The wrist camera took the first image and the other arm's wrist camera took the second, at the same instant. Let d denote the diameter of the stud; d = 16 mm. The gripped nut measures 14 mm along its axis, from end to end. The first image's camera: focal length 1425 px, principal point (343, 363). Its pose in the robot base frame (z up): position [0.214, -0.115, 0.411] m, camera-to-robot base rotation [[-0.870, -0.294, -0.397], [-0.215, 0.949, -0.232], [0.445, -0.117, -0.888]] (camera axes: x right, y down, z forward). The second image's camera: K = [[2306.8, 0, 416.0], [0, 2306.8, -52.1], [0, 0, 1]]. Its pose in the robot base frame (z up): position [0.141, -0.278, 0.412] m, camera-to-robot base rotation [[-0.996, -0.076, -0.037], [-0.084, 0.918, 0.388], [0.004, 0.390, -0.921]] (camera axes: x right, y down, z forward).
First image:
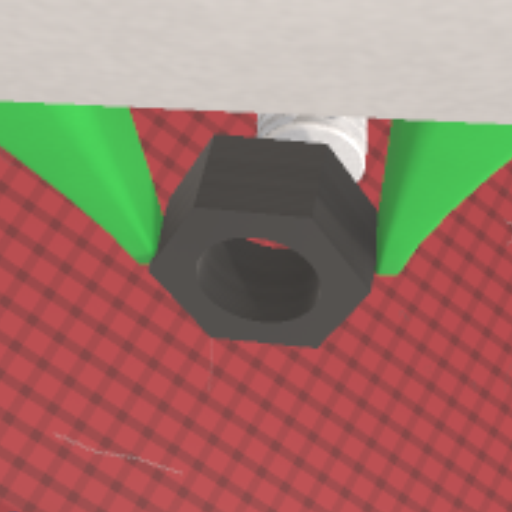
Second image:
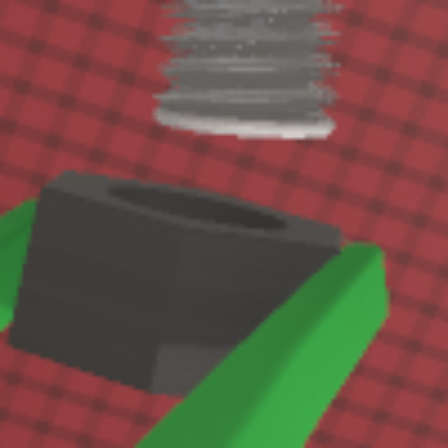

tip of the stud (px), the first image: (309, 164)
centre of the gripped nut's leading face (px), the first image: (275, 206)
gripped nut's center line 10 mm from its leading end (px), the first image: (263, 261)
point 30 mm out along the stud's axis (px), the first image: (299, 343)
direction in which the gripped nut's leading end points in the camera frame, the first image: [0.14, -0.78, 0.61]
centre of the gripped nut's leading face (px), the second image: (197, 207)
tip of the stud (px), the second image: (244, 127)
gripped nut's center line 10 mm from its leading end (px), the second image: (173, 320)
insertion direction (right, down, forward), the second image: [0.08, -1.00, -0.01]
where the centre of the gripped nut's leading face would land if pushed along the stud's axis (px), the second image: (204, 122)
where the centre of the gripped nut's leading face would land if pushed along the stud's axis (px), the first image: (278, 165)

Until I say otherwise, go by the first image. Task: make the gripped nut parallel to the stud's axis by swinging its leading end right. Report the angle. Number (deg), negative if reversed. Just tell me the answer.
-7

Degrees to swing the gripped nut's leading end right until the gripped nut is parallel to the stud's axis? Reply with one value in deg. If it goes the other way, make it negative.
-7

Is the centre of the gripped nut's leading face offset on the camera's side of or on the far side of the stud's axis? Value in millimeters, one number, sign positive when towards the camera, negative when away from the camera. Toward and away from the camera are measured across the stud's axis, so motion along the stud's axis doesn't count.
-0.7

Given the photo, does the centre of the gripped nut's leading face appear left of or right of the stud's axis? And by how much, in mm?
left, 4.3 mm

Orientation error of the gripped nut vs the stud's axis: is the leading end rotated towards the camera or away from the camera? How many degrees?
away, 4°

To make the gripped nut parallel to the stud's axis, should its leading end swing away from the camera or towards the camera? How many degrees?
towards, 4°
